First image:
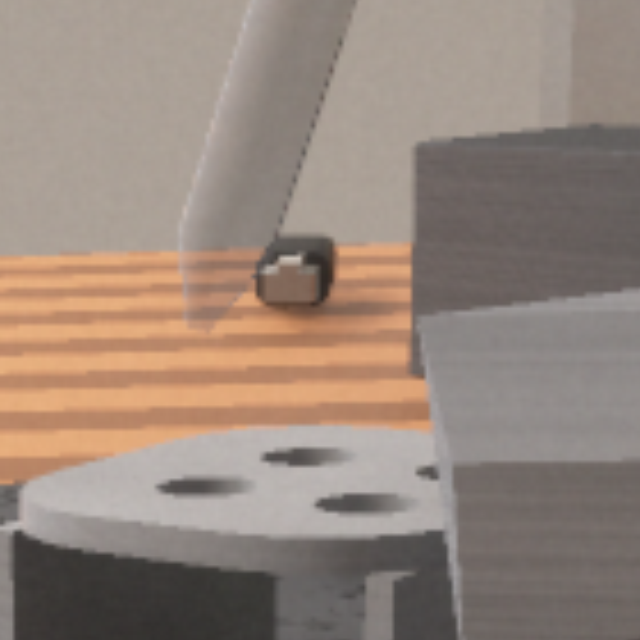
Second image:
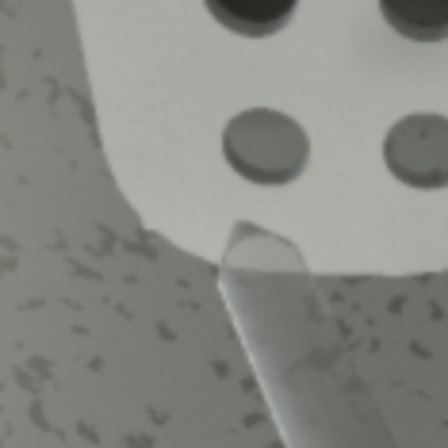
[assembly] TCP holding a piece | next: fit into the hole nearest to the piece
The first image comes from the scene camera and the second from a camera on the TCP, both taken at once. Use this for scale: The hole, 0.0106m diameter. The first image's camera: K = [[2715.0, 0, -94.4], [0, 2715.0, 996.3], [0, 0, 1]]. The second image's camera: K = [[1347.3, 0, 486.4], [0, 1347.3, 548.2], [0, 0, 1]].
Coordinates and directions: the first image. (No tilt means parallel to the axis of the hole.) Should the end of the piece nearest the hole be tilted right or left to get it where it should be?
right
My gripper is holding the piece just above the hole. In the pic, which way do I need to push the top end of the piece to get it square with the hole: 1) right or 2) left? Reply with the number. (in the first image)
2
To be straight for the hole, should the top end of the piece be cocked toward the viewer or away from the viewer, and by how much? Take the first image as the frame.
Away from the viewer, 12°
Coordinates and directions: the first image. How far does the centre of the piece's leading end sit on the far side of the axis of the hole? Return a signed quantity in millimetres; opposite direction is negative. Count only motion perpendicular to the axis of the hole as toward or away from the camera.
+0.5
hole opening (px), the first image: [207, 486]
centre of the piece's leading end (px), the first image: [197, 327]
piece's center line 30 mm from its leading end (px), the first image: [293, 31]
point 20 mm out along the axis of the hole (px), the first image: [207, 286]
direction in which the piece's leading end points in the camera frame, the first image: [-0.24, 0.79, 0.56]
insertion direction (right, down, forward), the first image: [0.04, 0.93, 0.36]
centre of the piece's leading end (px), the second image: [241, 228]
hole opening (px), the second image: [266, 148]
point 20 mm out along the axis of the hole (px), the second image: [246, 249]
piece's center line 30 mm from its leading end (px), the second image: [319, 398]
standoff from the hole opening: 16.0 mm
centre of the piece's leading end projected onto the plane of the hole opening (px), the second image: [257, 149]
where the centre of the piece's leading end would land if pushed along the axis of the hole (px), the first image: [198, 485]
